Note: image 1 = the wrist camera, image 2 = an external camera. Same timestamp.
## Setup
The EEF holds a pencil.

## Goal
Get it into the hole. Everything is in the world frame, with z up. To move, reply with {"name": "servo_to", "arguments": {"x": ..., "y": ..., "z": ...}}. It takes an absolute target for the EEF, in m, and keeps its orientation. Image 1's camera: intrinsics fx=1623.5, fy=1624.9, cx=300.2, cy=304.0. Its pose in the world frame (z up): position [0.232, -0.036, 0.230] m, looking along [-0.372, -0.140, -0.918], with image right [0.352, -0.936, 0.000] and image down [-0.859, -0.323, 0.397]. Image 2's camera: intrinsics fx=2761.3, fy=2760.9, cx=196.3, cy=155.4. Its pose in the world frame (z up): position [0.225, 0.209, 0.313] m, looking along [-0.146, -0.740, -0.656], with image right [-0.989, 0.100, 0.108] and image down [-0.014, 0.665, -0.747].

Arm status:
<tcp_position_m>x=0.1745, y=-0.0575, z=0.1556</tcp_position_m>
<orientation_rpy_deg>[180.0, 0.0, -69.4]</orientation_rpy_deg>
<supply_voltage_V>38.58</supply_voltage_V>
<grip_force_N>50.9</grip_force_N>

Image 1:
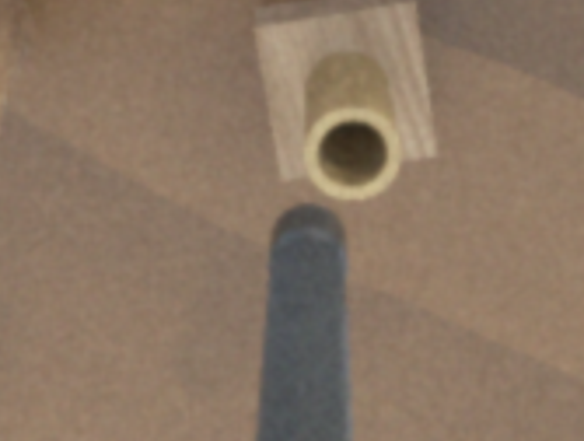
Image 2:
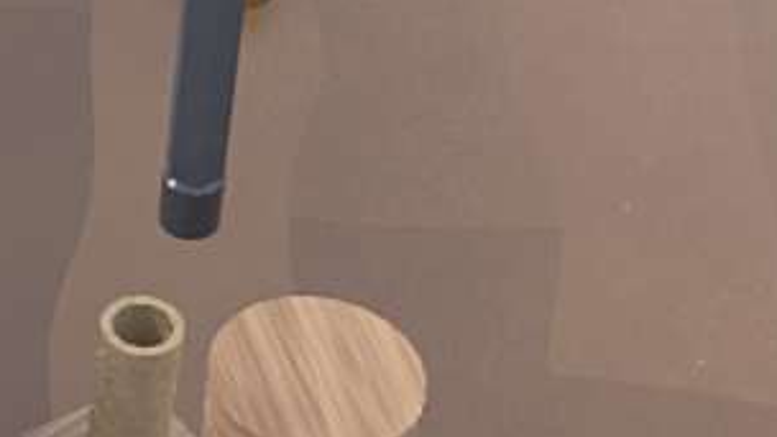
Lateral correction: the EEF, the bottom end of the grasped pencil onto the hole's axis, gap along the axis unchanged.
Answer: {"name": "servo_to", "arguments": {"x": 0.1780, "y": -0.0621, "z": 0.1556}}
